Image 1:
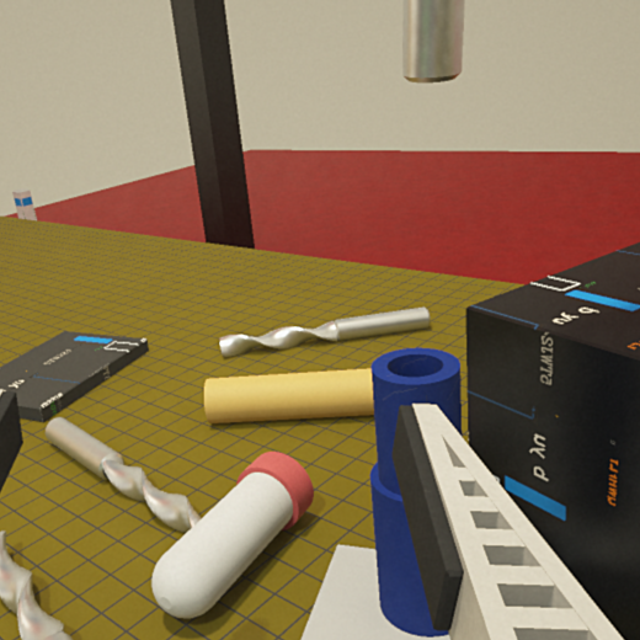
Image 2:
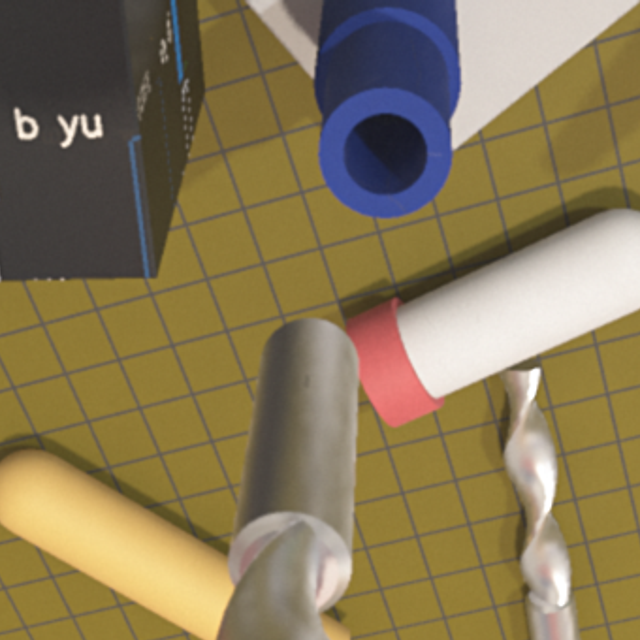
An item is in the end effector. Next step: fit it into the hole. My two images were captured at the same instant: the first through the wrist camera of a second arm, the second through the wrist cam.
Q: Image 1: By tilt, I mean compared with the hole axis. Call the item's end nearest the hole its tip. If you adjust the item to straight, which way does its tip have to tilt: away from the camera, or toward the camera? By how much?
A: Toward the camera, 5 degrees
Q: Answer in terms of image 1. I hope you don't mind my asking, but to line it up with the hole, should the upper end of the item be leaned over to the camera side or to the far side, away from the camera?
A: Far side
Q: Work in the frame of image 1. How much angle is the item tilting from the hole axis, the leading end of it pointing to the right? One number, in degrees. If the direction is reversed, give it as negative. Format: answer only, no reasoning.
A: -3
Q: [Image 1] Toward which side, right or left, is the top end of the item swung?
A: right
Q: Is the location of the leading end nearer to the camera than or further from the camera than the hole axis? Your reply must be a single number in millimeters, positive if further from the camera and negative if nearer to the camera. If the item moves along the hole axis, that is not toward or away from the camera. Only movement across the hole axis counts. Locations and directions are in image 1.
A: +5.9
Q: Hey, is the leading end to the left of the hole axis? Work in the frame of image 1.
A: no
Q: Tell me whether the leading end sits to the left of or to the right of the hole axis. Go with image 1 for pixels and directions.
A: right
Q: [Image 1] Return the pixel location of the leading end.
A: [431, 79]
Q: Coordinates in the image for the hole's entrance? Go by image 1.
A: [415, 365]
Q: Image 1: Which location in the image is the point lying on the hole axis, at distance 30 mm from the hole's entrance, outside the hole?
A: [409, 234]
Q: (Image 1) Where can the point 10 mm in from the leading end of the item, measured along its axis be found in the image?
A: [433, 25]
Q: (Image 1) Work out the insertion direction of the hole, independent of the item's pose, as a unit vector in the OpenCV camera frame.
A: [0.12, 0.92, 0.36]
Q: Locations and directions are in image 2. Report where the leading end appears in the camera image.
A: [310, 360]
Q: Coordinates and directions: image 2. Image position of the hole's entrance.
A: [385, 154]
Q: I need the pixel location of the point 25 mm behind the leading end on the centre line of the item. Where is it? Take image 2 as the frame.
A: [300, 455]
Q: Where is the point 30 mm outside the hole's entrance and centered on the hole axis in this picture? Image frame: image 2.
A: [382, 244]
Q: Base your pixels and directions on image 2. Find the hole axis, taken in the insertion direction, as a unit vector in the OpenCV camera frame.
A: [0.03, -0.64, 0.77]
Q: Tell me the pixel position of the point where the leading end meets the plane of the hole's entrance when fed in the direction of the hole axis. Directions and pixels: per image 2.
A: [329, 159]
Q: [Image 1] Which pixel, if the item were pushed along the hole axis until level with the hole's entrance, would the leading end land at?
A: [440, 353]
